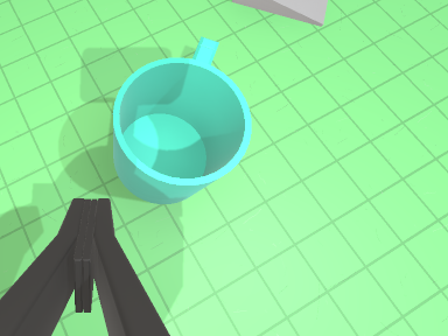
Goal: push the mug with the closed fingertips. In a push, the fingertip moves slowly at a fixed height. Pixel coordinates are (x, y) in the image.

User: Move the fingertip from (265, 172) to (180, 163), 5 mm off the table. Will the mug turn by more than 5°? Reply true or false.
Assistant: true
